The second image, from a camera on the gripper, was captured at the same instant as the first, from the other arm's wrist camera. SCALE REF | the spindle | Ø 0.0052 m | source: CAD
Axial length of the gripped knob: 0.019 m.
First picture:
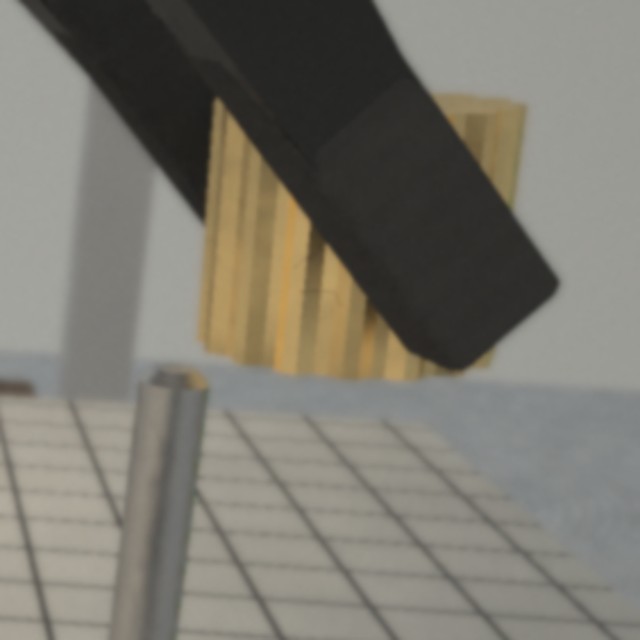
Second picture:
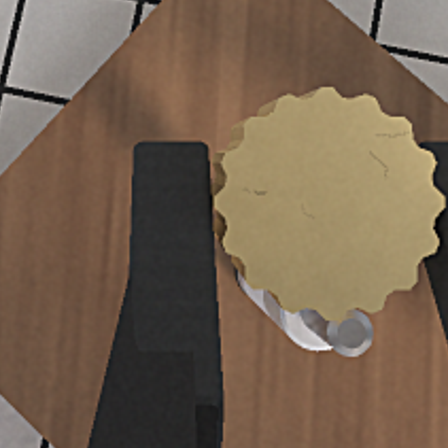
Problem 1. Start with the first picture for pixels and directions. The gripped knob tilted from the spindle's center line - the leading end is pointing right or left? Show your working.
Leading end at (342, 347)
10 mm back along its center line: (355, 219)
If it were straight, that would be at (361, 219)
The difference has a component of 6.2 px left
At about 13.71 px/mm, that's 6.2 / 13.71 = 0.5 mm
Its tail end leans asin(0.5 / 10) = 3° that way, so its leading end points right
Answer: right

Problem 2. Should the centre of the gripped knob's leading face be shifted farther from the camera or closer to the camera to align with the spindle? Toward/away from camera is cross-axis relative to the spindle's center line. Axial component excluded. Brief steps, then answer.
The first picture: leading end at (342, 347), spindle at (175, 368)
The second picture: leading end at (302, 194), spindle at (351, 333)
Let g be the gap along the axis, d the offset away from the first picture's camera, and s the offset to the right in the first picture
s ≈ 11.9 mm
In the first picture it looks 2.9 mm out along the axis: 0.98 g + 0.21 d - 0.01 s = 2.9
In the second picture it looks -12.4 mm out along the axis: 0.21 g - 0.97 d - 0.15 s = -12.4
Solving: g = 0.7 mm, d = 11.1 mm
Answer: closer

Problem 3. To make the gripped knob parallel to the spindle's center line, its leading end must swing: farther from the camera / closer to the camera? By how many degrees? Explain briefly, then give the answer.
If it were straight, the gripped knob would be seen about 79° from end-on
It's seen about 78° from end-on
Its tail end leans 79 - 78 = 1° closer to the camera, so its leading end points farther from the camera
Answer: closer, 1°
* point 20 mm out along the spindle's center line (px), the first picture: (210, 94)
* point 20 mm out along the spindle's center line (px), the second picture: (391, 359)
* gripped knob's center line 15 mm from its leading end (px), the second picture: (323, 200)
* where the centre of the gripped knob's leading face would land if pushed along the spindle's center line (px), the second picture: (301, 194)
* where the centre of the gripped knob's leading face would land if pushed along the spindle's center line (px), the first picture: (340, 356)

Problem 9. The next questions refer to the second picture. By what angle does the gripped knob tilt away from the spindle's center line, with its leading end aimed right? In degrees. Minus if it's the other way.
0

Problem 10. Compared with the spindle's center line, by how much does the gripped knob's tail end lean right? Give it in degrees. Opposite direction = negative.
0
